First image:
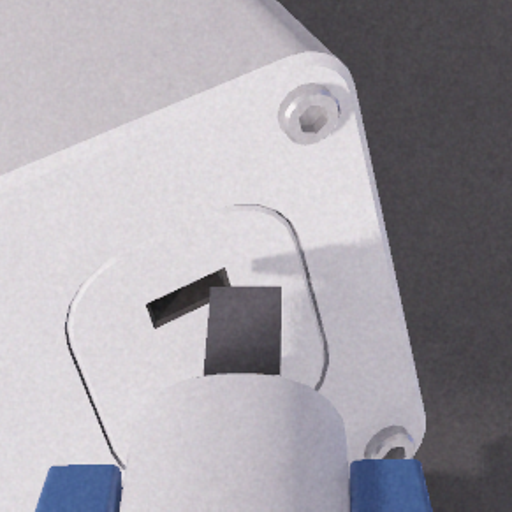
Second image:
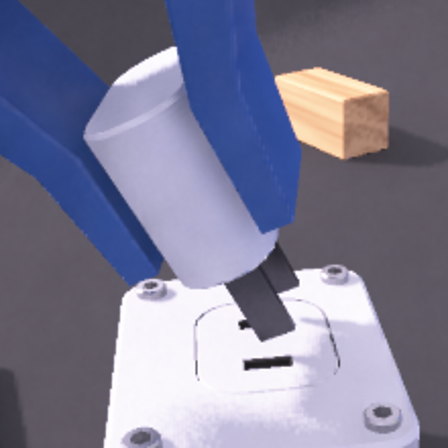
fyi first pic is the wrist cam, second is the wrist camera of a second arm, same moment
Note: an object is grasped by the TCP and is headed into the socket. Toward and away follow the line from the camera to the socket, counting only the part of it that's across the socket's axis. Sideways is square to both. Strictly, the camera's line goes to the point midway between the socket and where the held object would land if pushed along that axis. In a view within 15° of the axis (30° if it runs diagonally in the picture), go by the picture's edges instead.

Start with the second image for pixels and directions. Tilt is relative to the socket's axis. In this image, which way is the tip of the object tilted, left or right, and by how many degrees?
Right, 24 degrees

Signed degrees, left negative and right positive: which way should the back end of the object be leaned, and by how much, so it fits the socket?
+24°

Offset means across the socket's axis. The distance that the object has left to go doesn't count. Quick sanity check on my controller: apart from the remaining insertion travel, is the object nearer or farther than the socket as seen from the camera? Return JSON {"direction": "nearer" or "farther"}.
{"direction": "farther"}

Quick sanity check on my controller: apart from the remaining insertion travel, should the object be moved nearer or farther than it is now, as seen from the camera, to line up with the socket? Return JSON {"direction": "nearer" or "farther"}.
{"direction": "nearer"}

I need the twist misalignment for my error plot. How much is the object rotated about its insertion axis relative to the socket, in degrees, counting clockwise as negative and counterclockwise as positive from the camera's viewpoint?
-11°

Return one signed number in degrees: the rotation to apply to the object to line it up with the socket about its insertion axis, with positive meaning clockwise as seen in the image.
-11

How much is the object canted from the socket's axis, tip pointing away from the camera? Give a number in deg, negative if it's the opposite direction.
3

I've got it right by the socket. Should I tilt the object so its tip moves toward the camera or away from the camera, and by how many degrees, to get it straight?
Tip toward the camera, 3°

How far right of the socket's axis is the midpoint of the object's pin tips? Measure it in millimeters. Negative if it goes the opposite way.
3.2

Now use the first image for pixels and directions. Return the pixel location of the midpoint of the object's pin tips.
(248, 340)

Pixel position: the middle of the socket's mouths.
(206, 346)

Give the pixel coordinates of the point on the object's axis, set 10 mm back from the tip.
(244, 429)

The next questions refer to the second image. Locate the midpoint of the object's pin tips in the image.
(281, 312)

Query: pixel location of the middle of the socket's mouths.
(264, 342)

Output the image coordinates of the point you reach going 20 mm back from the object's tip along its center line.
(224, 216)

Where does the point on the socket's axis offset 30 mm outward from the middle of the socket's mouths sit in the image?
(253, 172)

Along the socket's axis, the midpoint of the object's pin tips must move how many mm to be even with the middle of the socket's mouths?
4.2 mm

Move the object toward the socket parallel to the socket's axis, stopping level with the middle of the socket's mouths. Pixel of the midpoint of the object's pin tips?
(282, 333)

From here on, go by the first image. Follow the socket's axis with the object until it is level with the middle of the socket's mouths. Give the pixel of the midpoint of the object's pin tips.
(232, 313)

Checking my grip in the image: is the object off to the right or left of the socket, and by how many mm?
Right, 3.7 mm

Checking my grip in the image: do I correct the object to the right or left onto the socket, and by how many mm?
Left, 3.7 mm
